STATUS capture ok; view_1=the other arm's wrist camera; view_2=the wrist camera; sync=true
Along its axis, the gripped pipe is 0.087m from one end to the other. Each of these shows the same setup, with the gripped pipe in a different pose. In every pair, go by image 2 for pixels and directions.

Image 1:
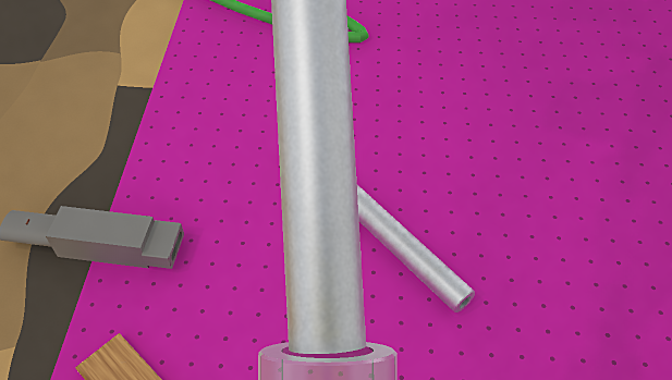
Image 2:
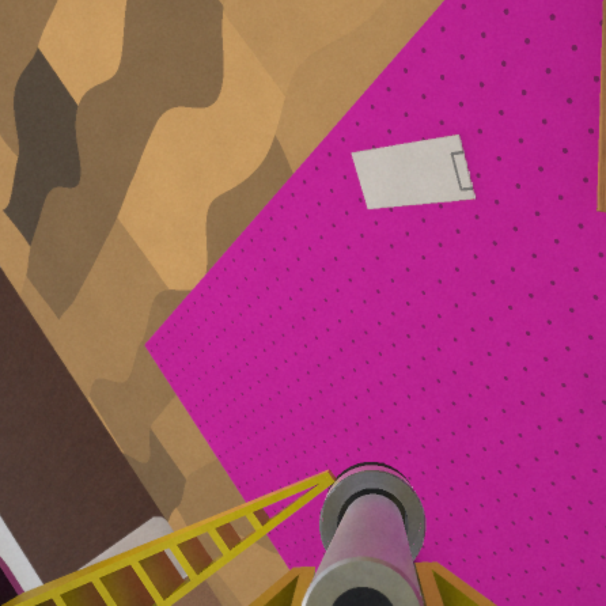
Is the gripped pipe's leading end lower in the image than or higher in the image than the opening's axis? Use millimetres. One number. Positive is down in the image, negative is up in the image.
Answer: 0
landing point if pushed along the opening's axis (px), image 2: [372, 524]
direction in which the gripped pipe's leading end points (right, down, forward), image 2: [0.03, 0.19, 0.98]

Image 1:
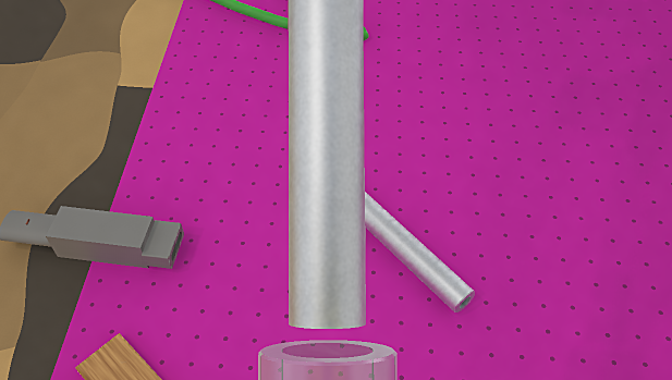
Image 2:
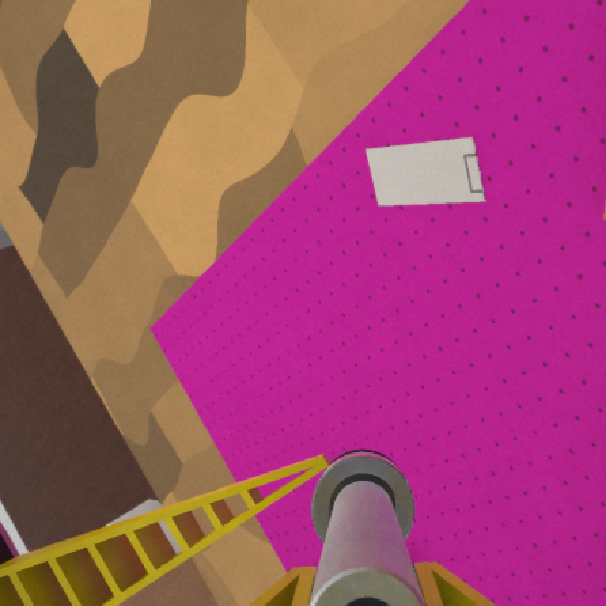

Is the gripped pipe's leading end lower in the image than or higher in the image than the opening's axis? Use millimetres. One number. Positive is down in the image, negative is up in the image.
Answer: 0
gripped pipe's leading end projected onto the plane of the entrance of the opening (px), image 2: [363, 509]
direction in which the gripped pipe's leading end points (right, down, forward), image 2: [0.00, 0.15, 0.99]

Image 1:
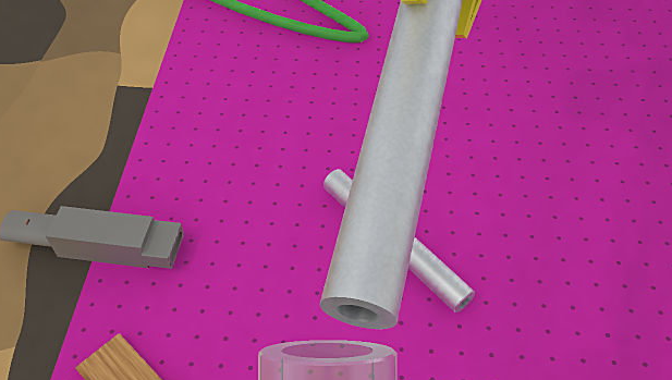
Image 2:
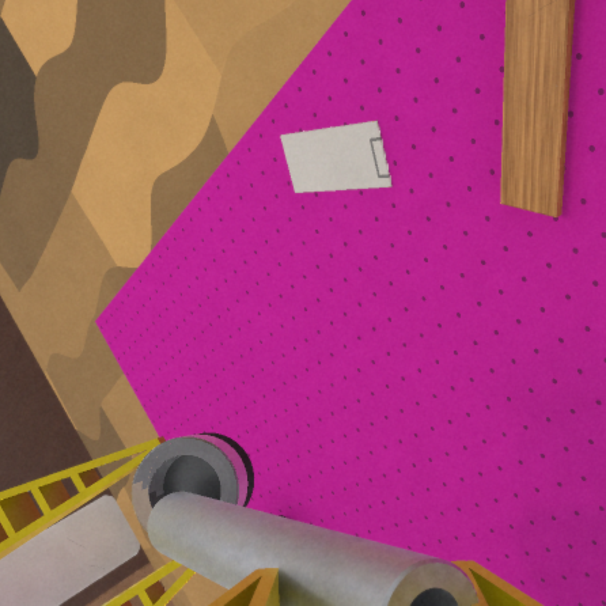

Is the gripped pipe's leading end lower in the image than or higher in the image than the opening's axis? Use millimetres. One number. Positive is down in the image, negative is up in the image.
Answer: +5
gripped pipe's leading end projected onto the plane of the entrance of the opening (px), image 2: [185, 519]
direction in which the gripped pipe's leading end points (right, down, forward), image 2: [-0.48, 0.15, 0.86]

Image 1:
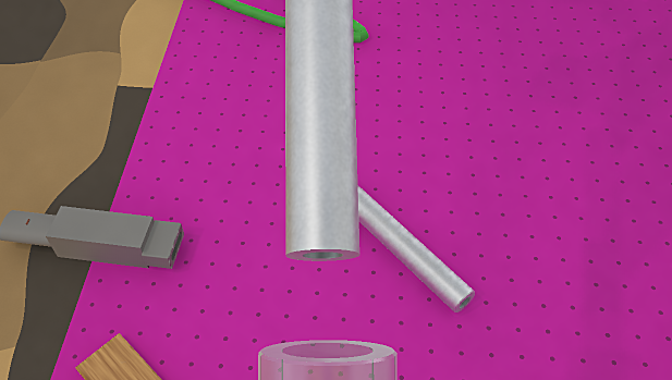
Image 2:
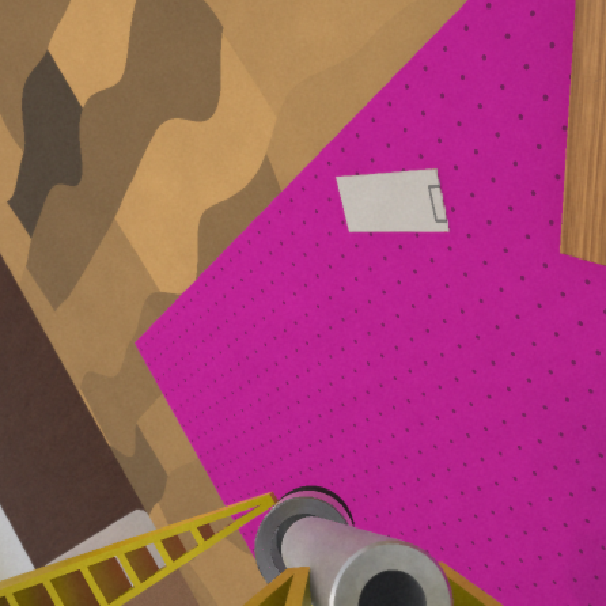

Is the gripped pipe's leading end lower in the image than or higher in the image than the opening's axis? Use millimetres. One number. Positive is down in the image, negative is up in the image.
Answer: -2
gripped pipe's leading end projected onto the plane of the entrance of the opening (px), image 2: [315, 536]
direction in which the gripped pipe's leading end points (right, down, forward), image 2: [-0.15, 0.26, 0.96]
